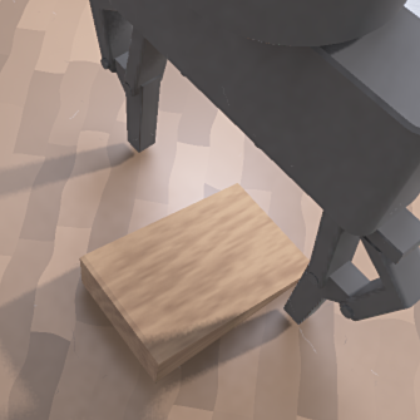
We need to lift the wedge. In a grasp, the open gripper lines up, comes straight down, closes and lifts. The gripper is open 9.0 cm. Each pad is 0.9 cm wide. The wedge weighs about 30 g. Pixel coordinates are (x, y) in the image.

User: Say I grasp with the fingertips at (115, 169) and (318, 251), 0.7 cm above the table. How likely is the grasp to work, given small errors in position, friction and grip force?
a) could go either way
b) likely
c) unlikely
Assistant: c
